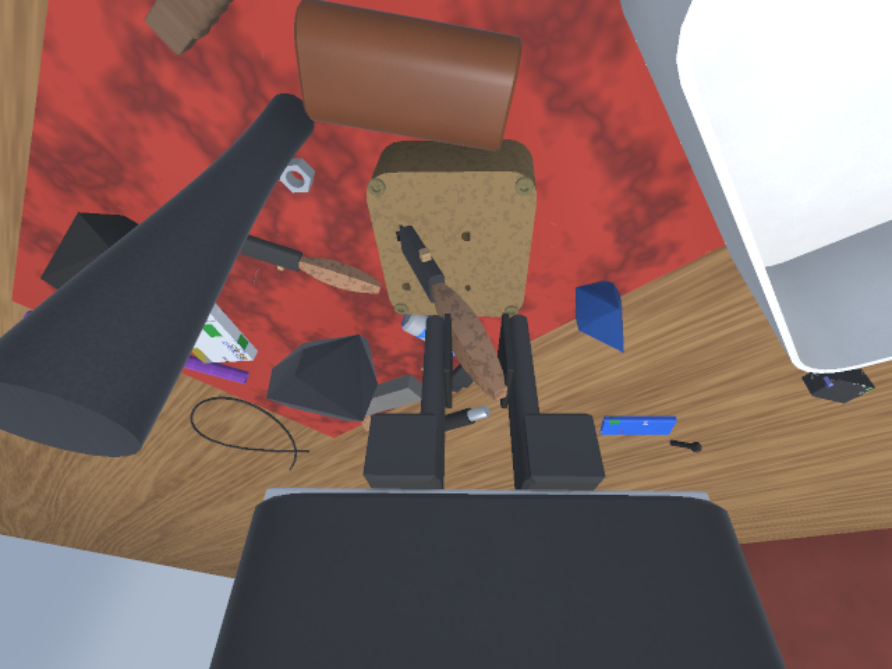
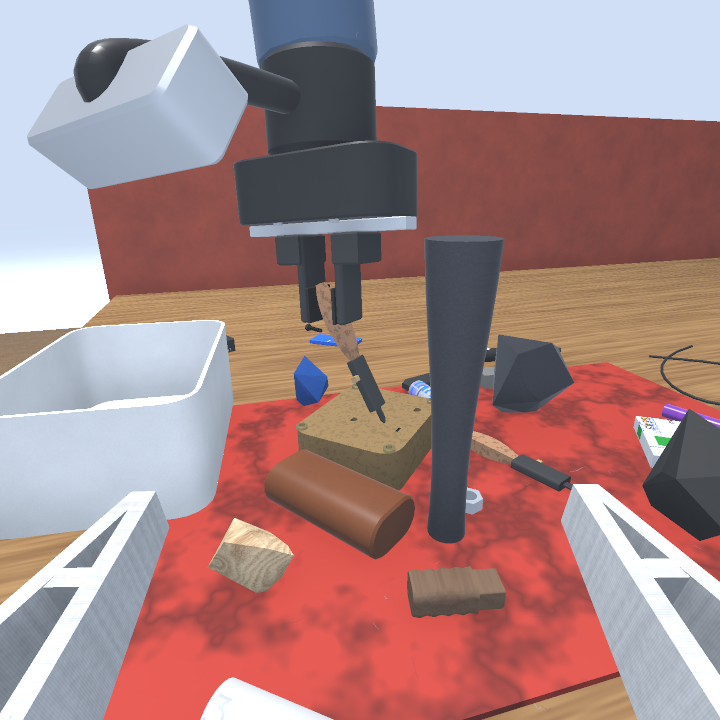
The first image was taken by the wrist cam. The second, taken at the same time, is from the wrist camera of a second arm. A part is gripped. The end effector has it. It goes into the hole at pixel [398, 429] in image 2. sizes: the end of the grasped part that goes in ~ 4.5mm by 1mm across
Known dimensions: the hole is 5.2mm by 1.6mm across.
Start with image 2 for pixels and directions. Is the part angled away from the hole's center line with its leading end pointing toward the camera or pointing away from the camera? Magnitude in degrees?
12 degrees toward
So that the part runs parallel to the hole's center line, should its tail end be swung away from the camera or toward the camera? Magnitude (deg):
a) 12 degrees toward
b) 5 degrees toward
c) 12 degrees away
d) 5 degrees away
a
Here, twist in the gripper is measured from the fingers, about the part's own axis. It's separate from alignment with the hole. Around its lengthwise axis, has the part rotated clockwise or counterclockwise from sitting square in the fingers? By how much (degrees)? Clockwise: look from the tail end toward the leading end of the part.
Unclear from this view: somewhere between 14 degrees clockwise and 20 degrees counterclockwise. I'd look again from closer, or from another side.
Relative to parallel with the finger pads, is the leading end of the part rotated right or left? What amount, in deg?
24 degrees right
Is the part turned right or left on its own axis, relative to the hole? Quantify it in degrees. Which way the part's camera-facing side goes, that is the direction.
Hard to tell from this view: probably between 17 degrees left and 18 degrees right. A closer look or another angle would help.
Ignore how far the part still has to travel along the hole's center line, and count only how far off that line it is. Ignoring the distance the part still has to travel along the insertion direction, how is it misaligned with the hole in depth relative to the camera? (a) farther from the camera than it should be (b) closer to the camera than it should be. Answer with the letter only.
b
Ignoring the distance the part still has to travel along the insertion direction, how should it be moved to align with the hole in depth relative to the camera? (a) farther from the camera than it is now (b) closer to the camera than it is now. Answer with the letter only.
a
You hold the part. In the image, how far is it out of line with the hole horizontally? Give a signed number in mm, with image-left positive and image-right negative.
+8 mm
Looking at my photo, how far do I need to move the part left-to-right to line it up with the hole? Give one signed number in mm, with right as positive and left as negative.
+8 mm
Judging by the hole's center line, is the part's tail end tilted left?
Yes
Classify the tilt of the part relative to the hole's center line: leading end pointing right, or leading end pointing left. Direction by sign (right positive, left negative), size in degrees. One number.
25
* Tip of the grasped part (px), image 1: (399, 226)
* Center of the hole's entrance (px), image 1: (398, 236)
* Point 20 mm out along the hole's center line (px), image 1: (390, 266)
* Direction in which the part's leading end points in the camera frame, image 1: [-0.39, -0.69, 0.61]
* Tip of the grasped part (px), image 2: (384, 422)
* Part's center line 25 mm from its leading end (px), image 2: (366, 383)
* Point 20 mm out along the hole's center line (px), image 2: (398, 398)
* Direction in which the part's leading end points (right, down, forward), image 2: [0.42, 0.90, 0.08]
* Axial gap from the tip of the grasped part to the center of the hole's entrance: 9 mm
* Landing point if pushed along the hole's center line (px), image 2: (384, 436)
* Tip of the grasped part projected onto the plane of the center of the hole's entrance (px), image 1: (403, 214)
